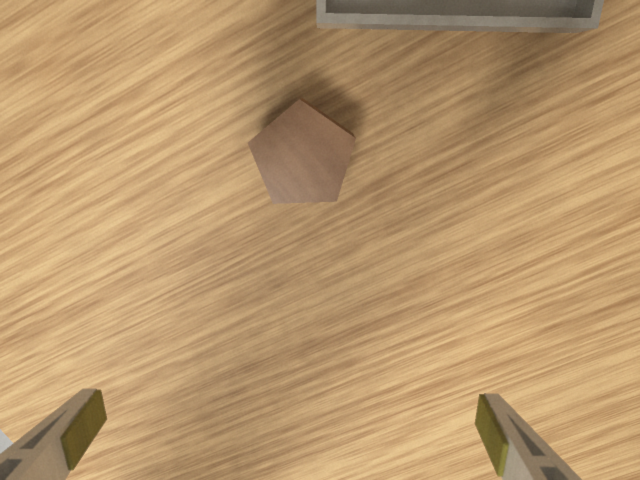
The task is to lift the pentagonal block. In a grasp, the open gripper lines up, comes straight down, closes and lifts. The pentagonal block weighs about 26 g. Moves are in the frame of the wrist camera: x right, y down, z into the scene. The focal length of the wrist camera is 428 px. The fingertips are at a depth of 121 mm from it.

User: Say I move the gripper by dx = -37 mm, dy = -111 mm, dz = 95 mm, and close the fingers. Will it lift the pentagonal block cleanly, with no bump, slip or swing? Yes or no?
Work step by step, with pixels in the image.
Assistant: Open fingertips: [125, 112] and [333, 113]
Their height above the table: 6 mm
Way in: a finger hits the pentagonal block at [333, 126].
Answer: No

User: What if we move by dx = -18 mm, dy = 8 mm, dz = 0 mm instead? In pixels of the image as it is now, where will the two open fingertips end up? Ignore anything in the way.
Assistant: [42, 432] and [413, 436]
